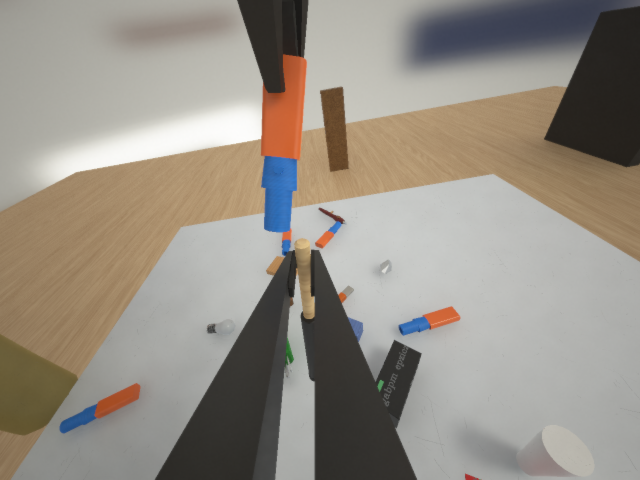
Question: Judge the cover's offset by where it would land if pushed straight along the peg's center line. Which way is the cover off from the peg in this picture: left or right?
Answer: left

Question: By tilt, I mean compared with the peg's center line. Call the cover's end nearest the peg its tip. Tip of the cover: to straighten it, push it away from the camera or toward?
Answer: Away

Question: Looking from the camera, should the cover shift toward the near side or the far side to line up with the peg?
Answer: Near side

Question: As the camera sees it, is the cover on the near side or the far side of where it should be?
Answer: the far side

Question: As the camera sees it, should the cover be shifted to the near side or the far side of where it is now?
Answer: the near side

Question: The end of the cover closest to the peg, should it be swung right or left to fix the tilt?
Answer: It should be swung right.

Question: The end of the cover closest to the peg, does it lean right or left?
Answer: It leans left.
